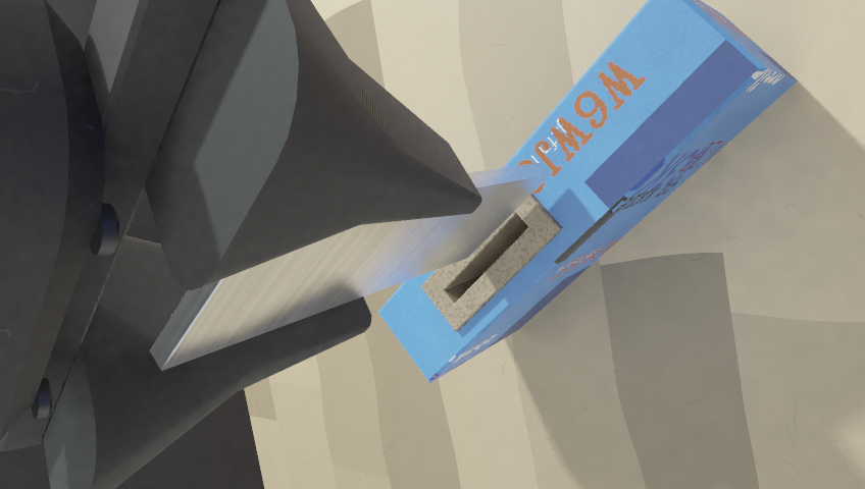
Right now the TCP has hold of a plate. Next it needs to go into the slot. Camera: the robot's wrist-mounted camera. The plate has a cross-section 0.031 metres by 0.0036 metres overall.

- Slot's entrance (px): (483, 260)
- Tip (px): (502, 212)
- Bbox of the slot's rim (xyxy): [443, 213, 528, 303]
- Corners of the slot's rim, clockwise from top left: (516, 213), (528, 227), (453, 303), (443, 290)
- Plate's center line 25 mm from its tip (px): (448, 227)
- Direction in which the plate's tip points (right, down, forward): [0.55, -0.17, 0.82]
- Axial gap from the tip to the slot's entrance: 0.0039 m
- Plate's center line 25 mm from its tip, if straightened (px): (443, 228)
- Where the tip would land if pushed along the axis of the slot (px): (510, 210)
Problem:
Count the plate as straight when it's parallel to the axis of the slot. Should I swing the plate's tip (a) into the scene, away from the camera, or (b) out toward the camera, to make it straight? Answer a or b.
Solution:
b
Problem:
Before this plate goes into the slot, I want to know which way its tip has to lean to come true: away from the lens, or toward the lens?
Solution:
Toward the lens
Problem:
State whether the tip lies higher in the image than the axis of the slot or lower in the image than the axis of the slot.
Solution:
Higher
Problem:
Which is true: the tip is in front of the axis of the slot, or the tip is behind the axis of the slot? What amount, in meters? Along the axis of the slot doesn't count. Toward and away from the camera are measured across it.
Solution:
In front, 0.0123 m
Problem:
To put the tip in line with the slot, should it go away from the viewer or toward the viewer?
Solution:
Away
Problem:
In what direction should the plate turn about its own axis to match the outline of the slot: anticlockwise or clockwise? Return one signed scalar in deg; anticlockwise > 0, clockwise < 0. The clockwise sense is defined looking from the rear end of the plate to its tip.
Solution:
1
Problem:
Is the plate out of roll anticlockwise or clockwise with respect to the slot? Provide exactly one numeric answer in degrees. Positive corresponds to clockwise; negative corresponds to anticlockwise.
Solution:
1
